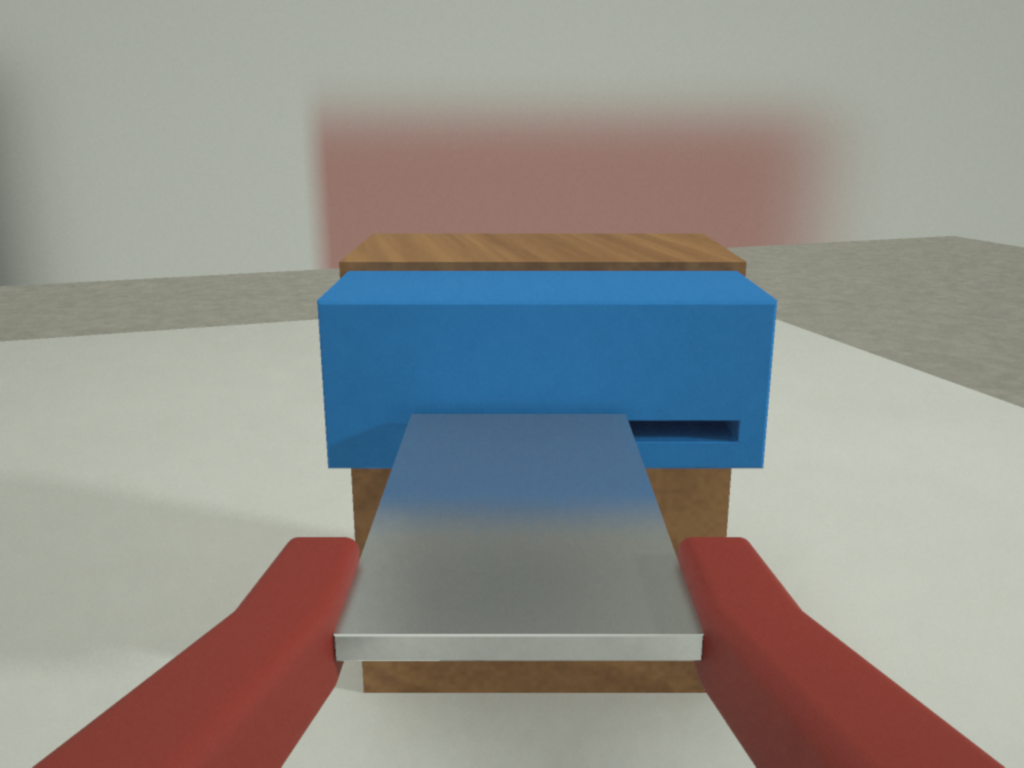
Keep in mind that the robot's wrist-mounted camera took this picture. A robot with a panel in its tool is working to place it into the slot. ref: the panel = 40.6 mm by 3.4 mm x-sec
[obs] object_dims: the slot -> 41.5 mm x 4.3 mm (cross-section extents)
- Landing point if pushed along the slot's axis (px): [518, 420]

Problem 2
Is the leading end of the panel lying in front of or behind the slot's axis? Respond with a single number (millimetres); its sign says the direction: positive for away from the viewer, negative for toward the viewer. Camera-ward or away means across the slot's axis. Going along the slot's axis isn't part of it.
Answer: -6
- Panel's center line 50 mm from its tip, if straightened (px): [518, 543]
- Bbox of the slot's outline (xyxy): [522, 420, 739, 442]
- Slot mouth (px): [630, 431]
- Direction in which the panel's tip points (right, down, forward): [0.00, -0.29, 0.96]
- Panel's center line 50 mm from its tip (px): [518, 543]
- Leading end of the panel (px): [518, 422]
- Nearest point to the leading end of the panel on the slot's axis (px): [631, 433]
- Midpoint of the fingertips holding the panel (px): [518, 576]

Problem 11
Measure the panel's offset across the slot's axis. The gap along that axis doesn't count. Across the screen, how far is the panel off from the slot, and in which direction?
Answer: 21 mm to the left
